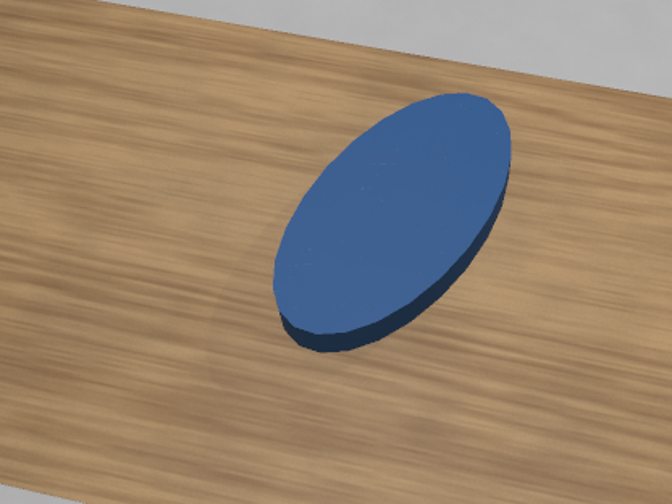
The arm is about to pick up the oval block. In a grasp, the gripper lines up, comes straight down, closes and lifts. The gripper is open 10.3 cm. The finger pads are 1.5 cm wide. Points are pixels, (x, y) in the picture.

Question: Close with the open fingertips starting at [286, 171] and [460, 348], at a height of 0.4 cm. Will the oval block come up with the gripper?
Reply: Yes
